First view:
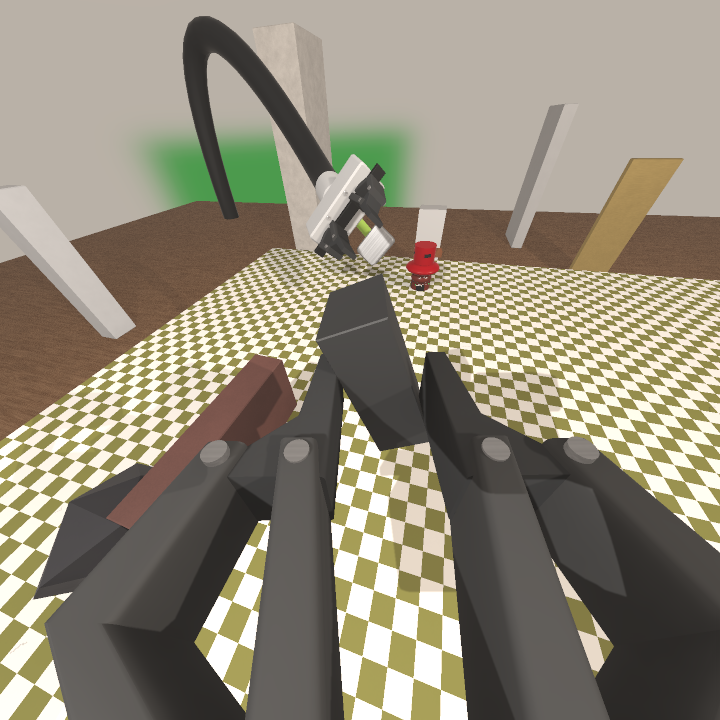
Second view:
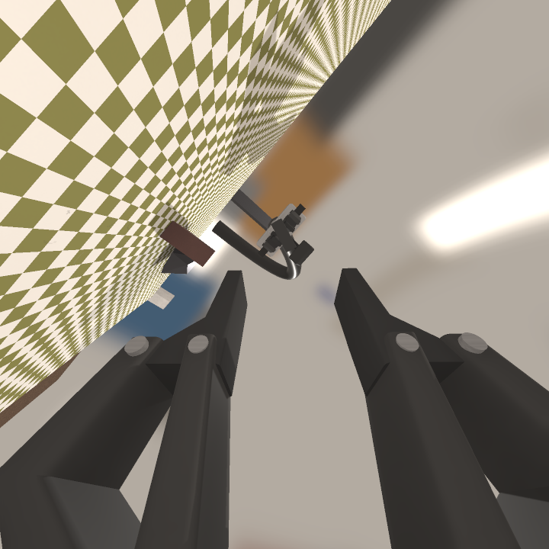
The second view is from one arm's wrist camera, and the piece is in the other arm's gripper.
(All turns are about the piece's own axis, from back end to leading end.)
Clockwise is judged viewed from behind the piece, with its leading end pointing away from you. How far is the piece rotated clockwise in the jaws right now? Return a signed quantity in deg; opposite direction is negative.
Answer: -19

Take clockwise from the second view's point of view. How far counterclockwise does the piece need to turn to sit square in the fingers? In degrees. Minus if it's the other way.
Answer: 19

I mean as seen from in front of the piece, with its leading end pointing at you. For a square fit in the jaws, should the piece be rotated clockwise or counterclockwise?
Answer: Counterclockwise

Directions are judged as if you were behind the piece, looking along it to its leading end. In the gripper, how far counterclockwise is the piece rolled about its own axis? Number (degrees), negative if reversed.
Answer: 19
